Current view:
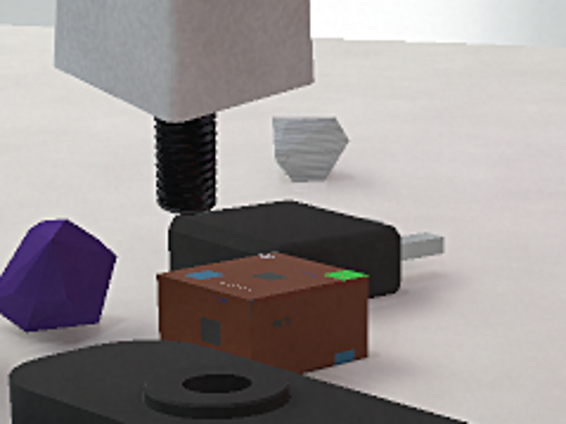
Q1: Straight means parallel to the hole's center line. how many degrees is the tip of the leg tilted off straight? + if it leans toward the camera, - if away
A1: -14°
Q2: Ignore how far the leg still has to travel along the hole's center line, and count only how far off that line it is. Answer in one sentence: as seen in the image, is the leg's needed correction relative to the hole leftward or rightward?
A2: Its needed correction is rightward.
